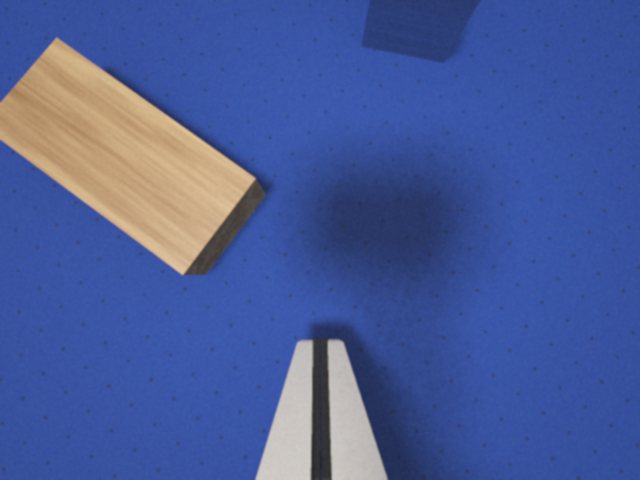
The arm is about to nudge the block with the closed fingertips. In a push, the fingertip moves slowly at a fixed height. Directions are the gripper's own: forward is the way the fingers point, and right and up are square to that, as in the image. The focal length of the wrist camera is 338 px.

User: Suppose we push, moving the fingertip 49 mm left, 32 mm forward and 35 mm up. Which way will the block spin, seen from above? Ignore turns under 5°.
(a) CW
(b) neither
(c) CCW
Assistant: b

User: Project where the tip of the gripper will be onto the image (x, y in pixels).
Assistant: [161, 193]

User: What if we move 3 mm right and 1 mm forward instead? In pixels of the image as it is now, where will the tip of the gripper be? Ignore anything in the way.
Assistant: [330, 344]
